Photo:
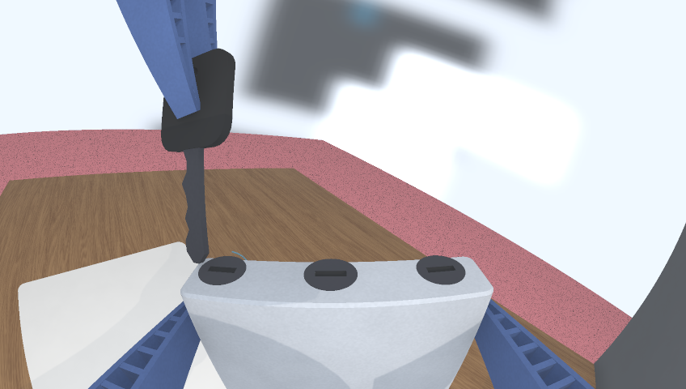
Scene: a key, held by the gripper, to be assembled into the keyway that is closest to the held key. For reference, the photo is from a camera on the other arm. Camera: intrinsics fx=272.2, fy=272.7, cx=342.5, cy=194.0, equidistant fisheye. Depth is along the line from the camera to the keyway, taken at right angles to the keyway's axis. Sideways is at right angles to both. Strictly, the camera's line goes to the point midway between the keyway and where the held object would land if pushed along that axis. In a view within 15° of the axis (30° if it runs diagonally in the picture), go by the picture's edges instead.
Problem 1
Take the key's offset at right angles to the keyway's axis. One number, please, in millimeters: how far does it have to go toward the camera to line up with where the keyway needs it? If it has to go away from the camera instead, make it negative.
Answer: +6 mm
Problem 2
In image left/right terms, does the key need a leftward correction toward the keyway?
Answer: No
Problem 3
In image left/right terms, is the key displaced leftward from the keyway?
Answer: Yes
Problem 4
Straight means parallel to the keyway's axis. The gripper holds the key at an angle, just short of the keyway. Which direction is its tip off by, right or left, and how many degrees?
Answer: Left, 8 degrees
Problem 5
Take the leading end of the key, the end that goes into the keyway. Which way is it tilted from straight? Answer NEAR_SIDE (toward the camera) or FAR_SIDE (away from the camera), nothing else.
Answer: NEAR_SIDE
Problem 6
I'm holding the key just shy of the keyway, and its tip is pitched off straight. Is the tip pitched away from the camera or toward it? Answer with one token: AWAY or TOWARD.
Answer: TOWARD
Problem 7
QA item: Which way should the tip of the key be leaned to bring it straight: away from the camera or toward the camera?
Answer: The tip should be leaned 15° away from the camera.
